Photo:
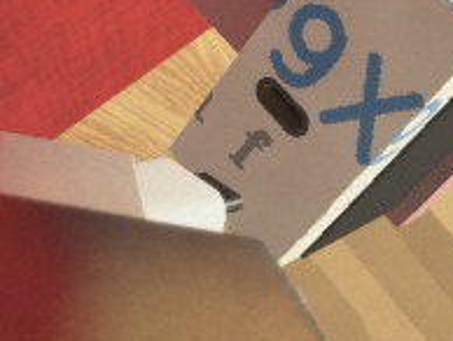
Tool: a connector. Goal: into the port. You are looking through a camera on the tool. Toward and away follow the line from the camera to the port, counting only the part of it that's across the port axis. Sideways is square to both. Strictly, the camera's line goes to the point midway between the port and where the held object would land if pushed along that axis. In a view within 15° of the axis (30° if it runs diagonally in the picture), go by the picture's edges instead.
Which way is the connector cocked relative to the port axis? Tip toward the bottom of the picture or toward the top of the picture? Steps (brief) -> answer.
Tip at (221, 190)
10 mm back along its center line: (171, 203)
If it were straight, that would be at (174, 210)
The difference has a component of 7.8 px toward the top of the picture
At about 7.84 px/mm, that's 7.8 / 7.84 = 1.0 mm
Its tail end leans asin(1.0 / 10) = 6° that way, so its tip points toward the bottom of the picture
=> down
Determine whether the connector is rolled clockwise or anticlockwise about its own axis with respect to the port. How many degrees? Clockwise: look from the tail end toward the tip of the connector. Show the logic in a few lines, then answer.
Across its tip, its midline runs from (219, 198) to (223, 182)
Matched to the port, that would run from (216, 196) to (225, 185)
So it's rolled about 24° anticlockwise
=> anticlockwise, 24°
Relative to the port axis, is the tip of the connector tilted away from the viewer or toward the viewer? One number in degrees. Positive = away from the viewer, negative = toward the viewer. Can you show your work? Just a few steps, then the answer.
If it were straight, the connector would be seen about 41° from end-on
It's seen about 43° from end-on
Its tail end leans 43 - 41 = 2° away from the viewer, so its tip points toward the viewer
=> -2
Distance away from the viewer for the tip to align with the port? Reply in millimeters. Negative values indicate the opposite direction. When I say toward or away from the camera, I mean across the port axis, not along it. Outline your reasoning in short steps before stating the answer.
Tip at (221, 190), port at (281, 106)
Gap along the axis ≈ 21.2 mm
Pushed straight in, it lands at (305, 155)
Its miss has a component of 2.1 px toward the viewer
Scale that way ≈ 5.3 px/mm
Offset = 2.1 / 5.3 = 0.4 mm
=> +0.4
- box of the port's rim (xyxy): [261, 83, 302, 130]
